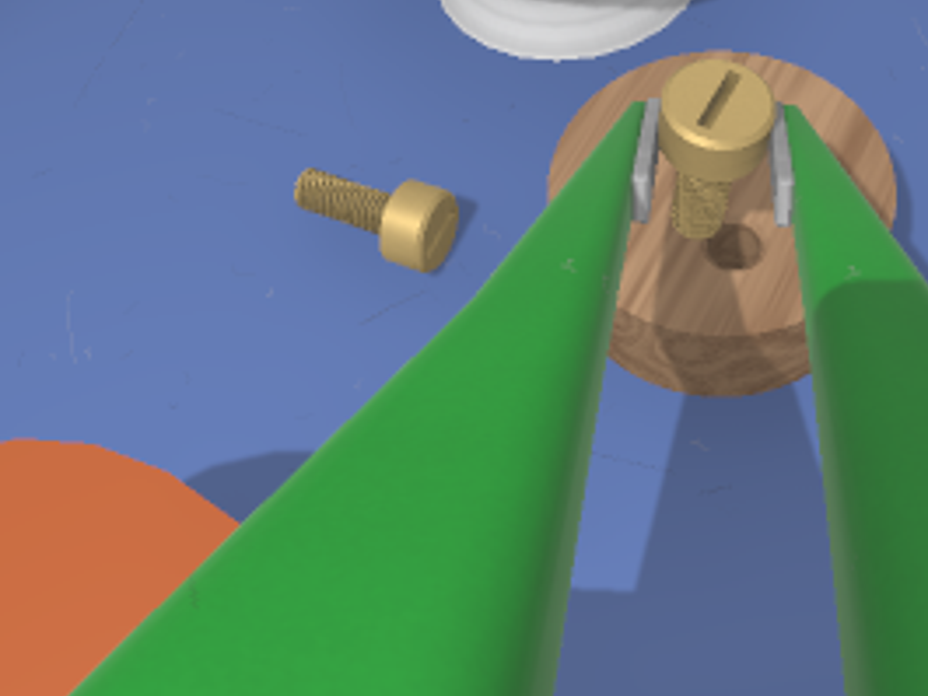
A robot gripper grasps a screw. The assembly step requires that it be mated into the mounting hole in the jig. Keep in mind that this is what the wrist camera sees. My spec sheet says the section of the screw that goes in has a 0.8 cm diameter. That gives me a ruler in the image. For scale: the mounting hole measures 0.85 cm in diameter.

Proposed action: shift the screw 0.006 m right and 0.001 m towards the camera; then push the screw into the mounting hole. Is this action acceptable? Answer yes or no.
No. Swing the screw's rear end 6° left, pivoting on its tip. Then make that move, and guide it straight in.
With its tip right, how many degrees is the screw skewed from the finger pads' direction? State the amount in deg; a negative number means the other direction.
-6
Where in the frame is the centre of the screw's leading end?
[696, 218]
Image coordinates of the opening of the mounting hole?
[734, 242]
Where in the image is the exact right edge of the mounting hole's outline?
[761, 243]
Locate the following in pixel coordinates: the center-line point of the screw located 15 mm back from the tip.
[707, 161]
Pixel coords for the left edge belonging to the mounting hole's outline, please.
[706, 241]
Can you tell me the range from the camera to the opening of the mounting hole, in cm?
16.4 cm
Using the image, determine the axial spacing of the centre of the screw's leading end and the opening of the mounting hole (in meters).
0.004
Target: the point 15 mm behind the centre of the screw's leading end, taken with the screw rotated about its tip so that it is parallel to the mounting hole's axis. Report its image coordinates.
[696, 159]
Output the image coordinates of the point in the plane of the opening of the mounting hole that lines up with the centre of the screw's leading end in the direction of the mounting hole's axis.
[696, 233]
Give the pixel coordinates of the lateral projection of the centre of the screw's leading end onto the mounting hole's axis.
[735, 227]
